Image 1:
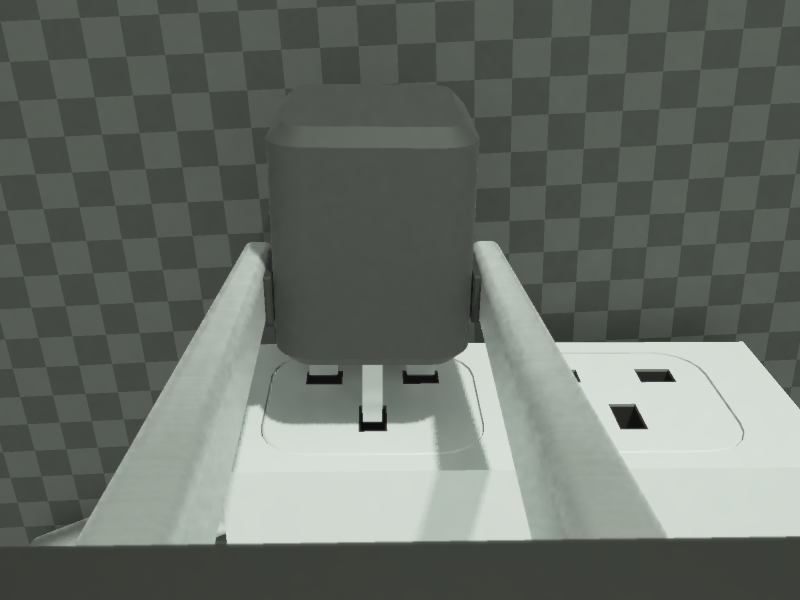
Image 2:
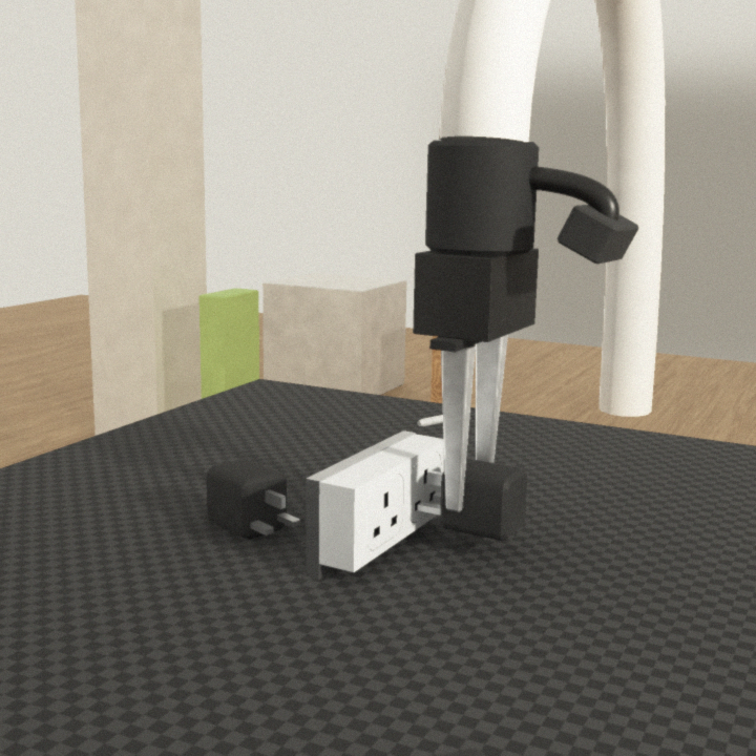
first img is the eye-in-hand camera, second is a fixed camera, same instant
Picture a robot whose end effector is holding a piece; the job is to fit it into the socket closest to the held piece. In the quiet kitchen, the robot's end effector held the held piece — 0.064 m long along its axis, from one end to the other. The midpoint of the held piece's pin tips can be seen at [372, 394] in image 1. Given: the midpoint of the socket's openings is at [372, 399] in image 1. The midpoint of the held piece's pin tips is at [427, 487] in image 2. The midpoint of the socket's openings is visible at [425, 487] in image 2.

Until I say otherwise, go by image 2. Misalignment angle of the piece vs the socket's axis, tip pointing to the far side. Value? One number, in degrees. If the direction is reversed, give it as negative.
0.3
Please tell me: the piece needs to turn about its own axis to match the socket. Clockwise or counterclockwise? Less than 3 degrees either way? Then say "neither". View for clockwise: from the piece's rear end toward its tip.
neither
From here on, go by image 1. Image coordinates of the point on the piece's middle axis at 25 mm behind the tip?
[372, 290]
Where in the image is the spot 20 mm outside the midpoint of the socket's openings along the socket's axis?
[372, 317]
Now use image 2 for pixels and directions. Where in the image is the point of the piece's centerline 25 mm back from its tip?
[461, 494]
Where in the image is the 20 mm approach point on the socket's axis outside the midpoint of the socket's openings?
[452, 492]
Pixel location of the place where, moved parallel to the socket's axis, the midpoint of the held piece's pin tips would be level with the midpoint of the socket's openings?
[425, 487]
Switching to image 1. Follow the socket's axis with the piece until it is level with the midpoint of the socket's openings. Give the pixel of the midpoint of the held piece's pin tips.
[372, 399]
